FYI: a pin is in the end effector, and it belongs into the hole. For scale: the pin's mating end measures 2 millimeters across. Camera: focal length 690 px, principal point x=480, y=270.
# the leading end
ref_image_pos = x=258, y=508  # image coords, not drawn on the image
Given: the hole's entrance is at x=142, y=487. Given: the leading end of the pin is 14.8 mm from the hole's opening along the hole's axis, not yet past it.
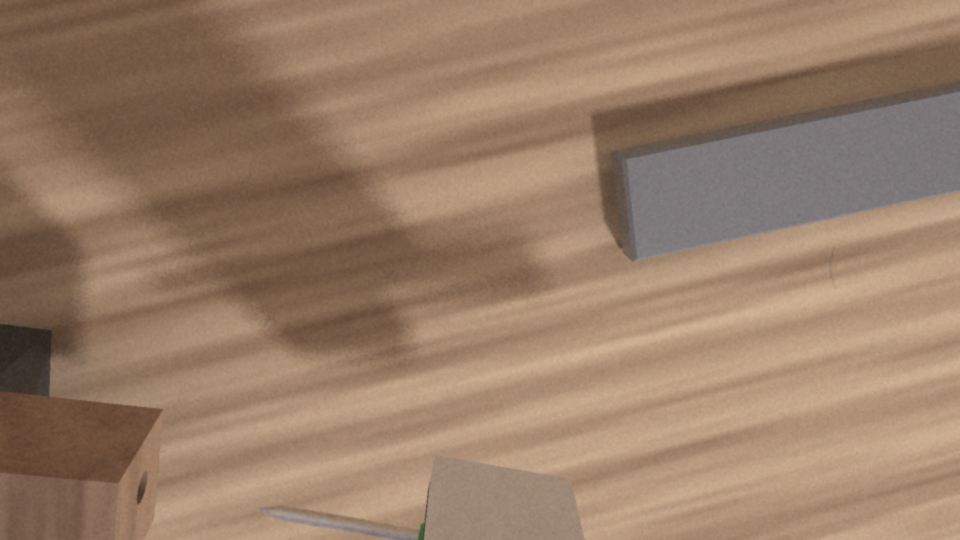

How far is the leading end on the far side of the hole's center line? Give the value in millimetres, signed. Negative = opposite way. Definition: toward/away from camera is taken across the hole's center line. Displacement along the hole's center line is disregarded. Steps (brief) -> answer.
Leading end at x=258, y=508, hole at x=142, y=487
Gap along the axis ≈ 14.8 mm
Pushed straight in, it lands at x=142, y=498
Its miss has a component of 2.5 px farther from the camera
Scale that way ≈ 1.71 px/mm
Offset = 2.5 / 1.71 = 1.5 mm
Answer: 1.5
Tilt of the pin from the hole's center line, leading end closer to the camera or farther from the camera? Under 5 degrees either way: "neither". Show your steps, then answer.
If it were straight, the pin would be seen about 86° from end-on
It's seen about 77° from end-on
Its back end leans 86 - 77 = 9° closer to the camera, so its leading end points farther from the camera
Answer: farther
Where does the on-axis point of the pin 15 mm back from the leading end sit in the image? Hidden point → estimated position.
x=368, y=527
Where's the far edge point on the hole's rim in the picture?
x=145, y=487
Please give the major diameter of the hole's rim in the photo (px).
35
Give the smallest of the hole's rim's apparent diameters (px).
7
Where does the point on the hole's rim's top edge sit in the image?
x=146, y=470
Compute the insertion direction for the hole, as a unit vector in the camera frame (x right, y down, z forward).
[-0.97, -0.15, -0.19]
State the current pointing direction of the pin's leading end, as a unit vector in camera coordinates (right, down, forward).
[-0.98, -0.18, -0.01]
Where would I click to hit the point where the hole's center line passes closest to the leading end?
x=259, y=497
